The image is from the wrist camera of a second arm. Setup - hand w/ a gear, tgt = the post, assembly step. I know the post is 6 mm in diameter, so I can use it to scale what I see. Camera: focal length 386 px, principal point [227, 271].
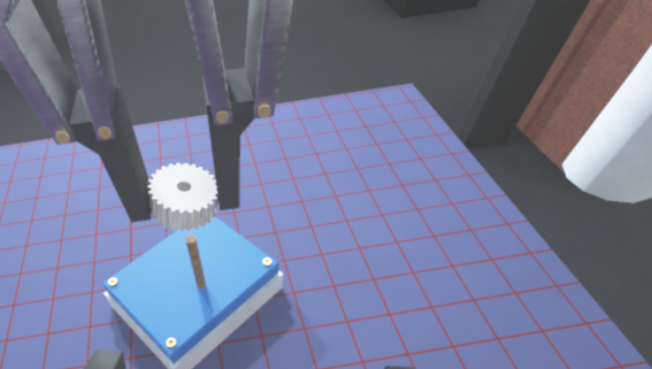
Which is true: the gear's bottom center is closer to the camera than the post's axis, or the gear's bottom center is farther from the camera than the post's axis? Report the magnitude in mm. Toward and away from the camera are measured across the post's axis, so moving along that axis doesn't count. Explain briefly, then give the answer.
Bottom at [183, 206], post at [190, 239]
Gap along the axis ≈ 24.7 mm
Pushed straight on, it lands at [190, 239]
Its miss has a component of 0.2 px closer to the camera
Scale that way ≈ 1.4 px/mm
Offset = 0.2 / 1.4 = 0.1 mm
=> Closer, 0.1 mm
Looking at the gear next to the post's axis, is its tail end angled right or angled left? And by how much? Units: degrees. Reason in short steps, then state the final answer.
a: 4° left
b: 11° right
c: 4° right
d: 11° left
Bottom at [183, 206]
10 mm back along its center line: [183, 190]
If it were straight, that would be at [179, 190]
The difference has a component of 4.1 px right
At about 2.16 px/mm, that's 4.1 / 2.16 = 1.9 mm
Its tail end leans asin(1.9 / 10) = 11° that way, so its bottom points left
=> b
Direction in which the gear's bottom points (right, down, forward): [-0.12, 0.57, 0.81]
